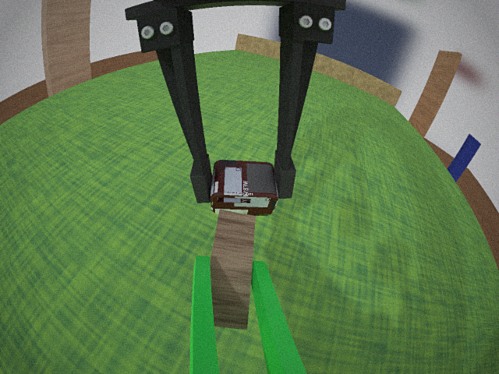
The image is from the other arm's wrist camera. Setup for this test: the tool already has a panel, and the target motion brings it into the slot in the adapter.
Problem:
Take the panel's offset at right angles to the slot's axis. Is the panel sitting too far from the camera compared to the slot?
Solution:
No
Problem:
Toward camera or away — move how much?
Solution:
6 mm away from the camera.
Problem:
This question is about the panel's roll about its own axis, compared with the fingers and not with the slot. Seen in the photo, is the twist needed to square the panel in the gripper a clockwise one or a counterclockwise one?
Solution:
It's a clockwise twist.
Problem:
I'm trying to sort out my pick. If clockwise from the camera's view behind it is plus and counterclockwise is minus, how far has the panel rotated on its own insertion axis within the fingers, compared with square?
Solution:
-7°
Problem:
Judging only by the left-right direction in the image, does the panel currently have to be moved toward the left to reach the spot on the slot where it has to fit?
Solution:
Yes
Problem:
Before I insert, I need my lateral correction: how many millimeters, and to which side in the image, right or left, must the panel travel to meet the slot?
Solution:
2 mm, left
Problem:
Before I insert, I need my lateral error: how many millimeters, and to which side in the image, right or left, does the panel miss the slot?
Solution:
2 mm, right
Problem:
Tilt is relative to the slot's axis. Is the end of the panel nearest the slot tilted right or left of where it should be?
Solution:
right
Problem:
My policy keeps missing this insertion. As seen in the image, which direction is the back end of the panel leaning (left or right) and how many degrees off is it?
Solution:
Left, 7 degrees
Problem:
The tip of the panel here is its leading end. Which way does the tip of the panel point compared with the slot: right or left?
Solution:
Right
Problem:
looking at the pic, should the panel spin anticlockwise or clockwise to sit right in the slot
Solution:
anticlockwise
